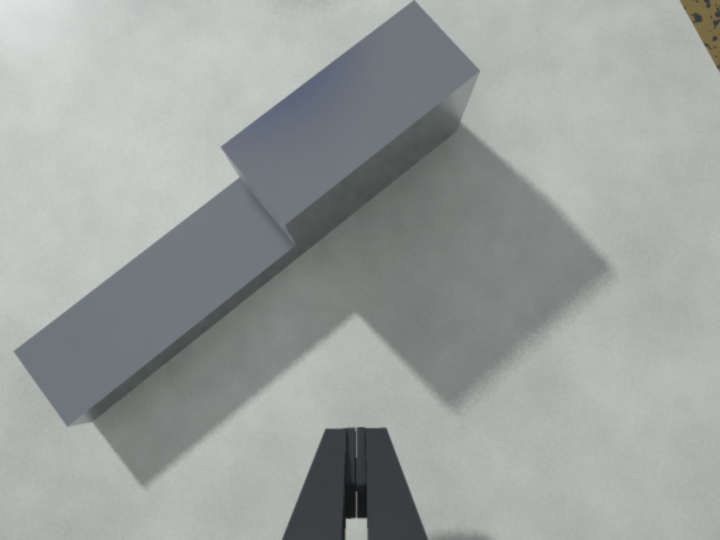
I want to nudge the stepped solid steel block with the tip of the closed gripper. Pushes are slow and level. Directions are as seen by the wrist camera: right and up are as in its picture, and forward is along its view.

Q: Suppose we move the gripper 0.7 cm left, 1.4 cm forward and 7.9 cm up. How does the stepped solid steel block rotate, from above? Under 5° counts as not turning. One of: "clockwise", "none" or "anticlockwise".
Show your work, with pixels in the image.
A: The push goes from (356, 442) to (332, 165).
In the image, it goes mostly up.
The center of mass is at (291, 191). Projected to the push's height, it's at (288, 183).
The push's line passes right of the center of mass.
Pushing up, right of the center of mass, turns it counterclockwise.
Answer: anticlockwise

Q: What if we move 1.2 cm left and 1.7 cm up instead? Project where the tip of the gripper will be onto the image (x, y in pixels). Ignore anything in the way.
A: (314, 382)

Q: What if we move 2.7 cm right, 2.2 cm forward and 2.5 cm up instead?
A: (444, 341)

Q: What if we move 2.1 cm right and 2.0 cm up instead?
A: (433, 369)

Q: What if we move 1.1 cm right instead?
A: (395, 442)
